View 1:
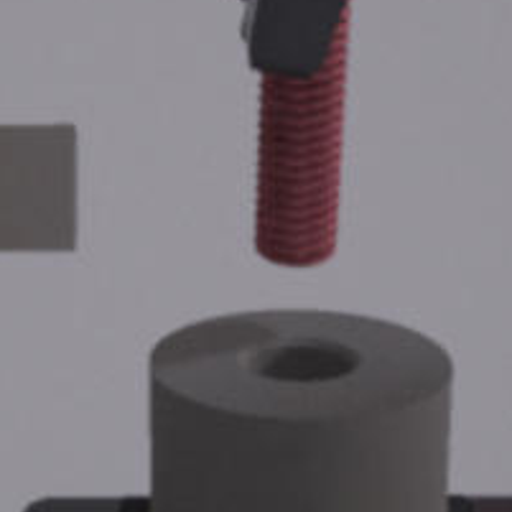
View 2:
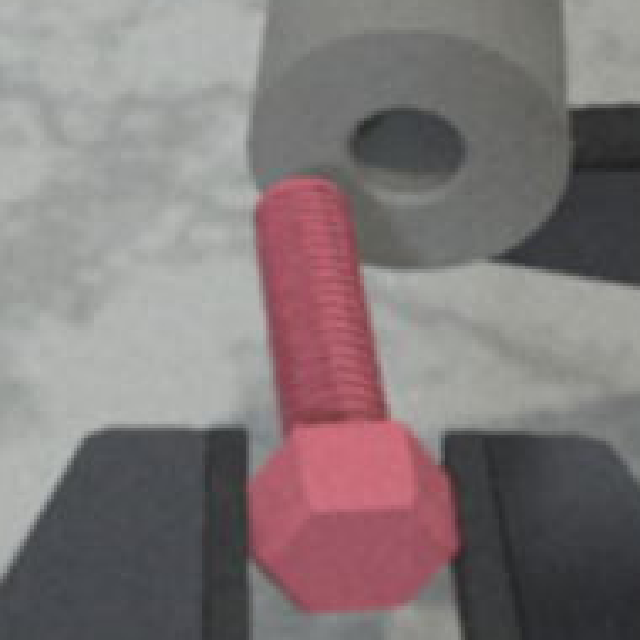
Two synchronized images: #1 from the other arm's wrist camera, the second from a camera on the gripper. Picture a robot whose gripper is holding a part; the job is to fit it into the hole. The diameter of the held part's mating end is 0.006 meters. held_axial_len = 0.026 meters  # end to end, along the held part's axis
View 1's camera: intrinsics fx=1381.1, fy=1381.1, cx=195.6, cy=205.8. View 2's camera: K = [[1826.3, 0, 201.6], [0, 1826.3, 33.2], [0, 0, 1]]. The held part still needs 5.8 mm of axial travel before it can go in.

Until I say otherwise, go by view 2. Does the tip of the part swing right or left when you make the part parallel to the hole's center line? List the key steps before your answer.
Tip at [299, 211]
20 mm back along its center line: [343, 472]
If it were straight, that would be at [268, 474]
The difference has a component of 74.5 px right
At about 19.23 px/mm, that's 74.5 / 19.23 = 3.9 mm
Its tail end leans asin(3.9 / 20) = 11° that way, so its tip points left
=> right
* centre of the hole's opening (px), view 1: [299, 358]
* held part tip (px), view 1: [294, 249]
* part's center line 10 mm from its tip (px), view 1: [301, 117]
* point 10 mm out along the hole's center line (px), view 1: [302, 214]
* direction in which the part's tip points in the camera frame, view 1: [-0.01, 0.90, 0.44]
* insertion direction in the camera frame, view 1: [0.00, 0.97, 0.25]
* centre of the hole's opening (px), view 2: [406, 157]
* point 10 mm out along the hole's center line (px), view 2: [400, 270]
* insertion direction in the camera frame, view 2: [0.12, -0.61, 0.78]
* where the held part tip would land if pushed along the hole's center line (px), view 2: [306, 148]
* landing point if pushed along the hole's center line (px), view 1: [293, 326]
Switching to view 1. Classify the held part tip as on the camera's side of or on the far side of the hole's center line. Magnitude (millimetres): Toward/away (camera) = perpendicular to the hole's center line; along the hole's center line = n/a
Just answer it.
far side, 6.3 mm
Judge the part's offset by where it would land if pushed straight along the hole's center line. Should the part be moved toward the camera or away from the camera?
toward the camera
